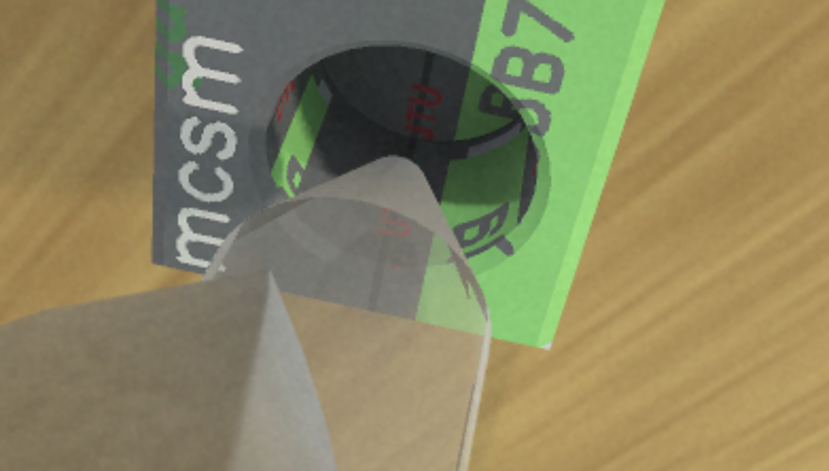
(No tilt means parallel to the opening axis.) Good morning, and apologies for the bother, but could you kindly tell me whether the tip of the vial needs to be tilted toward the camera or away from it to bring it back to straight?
Toward
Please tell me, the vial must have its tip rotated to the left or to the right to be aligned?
To the left.
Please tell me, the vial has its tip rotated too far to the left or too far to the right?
Too far to the right.
